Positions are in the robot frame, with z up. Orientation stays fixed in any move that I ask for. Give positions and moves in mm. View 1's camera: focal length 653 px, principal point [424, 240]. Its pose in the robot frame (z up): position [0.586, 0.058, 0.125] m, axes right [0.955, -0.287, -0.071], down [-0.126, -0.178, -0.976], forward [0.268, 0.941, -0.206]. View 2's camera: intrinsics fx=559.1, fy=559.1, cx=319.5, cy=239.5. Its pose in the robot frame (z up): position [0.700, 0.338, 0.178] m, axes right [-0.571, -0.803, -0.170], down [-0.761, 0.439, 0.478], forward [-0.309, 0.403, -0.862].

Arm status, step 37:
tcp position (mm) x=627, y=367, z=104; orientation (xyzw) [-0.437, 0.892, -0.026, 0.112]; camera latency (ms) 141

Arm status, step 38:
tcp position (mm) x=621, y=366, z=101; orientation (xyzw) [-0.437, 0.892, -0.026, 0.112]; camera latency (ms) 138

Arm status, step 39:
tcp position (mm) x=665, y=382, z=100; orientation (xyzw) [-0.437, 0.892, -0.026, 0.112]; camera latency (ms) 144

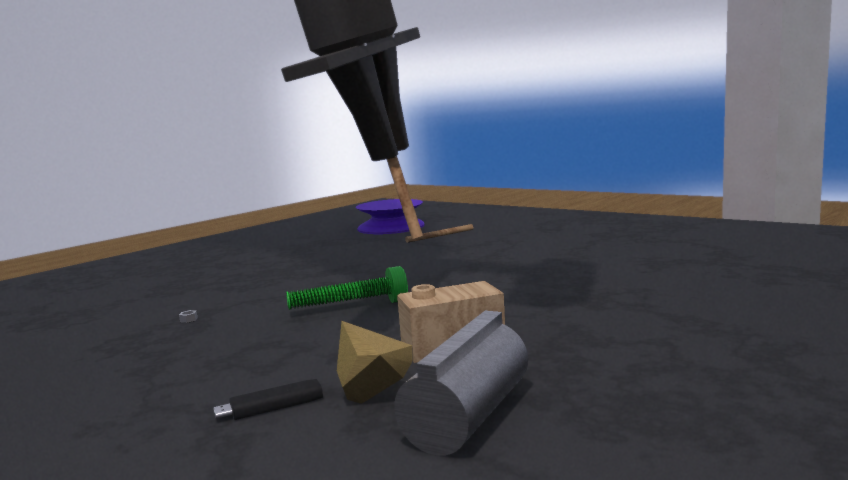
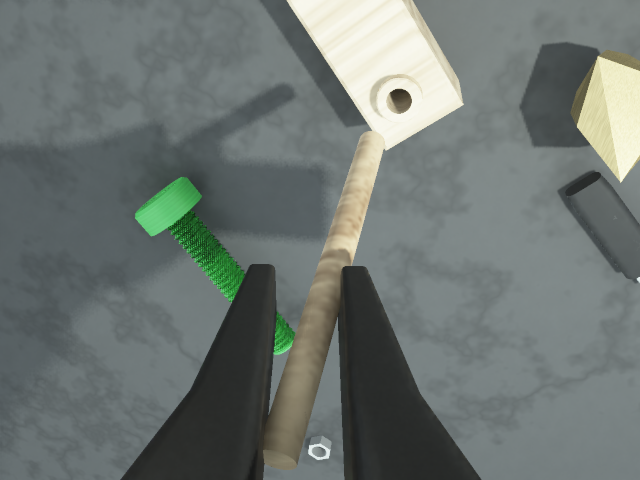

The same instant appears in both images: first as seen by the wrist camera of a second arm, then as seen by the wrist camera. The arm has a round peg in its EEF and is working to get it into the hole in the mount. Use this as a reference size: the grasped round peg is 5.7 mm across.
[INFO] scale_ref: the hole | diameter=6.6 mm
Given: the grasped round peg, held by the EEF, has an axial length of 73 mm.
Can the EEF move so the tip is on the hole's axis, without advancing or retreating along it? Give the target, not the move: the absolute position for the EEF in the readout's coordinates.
x=664, y=377, z=100
